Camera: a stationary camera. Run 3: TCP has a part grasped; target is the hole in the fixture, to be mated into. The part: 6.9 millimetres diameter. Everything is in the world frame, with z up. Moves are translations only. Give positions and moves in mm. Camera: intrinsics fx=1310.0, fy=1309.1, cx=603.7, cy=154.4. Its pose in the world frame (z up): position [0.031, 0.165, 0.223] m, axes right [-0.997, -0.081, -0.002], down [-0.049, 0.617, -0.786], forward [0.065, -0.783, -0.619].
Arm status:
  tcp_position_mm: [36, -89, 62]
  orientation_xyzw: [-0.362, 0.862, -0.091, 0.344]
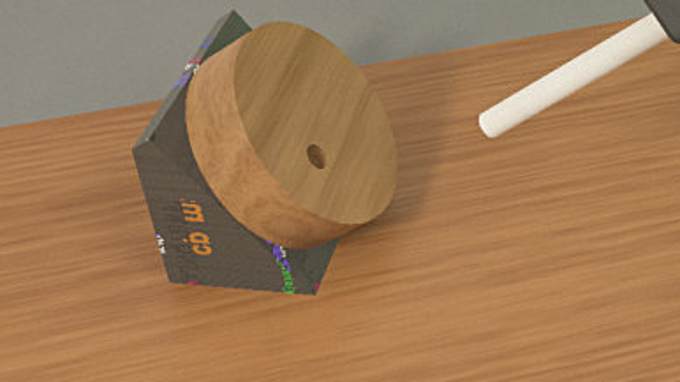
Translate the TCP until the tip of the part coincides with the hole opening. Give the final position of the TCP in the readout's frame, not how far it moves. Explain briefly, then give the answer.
Now at [36, -89, 62]
Move by [49, -9, -20]
x: 36 + 49 = 85
y: -89 - 9 = -98
z: 62 - 20 = 42
So: [85, -98, 42]
